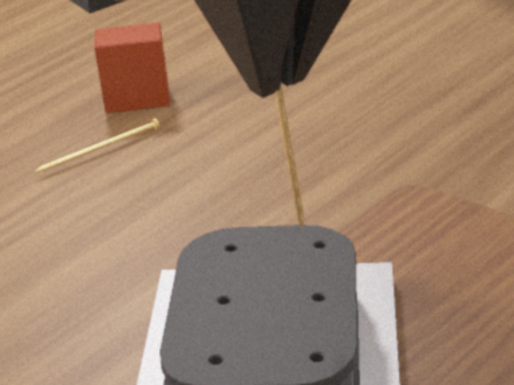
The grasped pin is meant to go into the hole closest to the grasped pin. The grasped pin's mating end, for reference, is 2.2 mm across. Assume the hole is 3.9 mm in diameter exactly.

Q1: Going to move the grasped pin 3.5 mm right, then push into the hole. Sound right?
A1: No. Tilt the grasped pin's back end 5° right and 6° toward the camera, pivoting on its lower end. Then make that move, and slide it straight in.
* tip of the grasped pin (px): (302, 228)
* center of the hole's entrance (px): (318, 297)
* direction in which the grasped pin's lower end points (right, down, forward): [0.17, 0.87, 0.46]
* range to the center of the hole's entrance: 36.6 cm
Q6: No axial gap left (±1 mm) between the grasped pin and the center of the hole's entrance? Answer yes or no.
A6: no
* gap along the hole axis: 25.1 mm
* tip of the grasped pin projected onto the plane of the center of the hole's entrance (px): (307, 297)
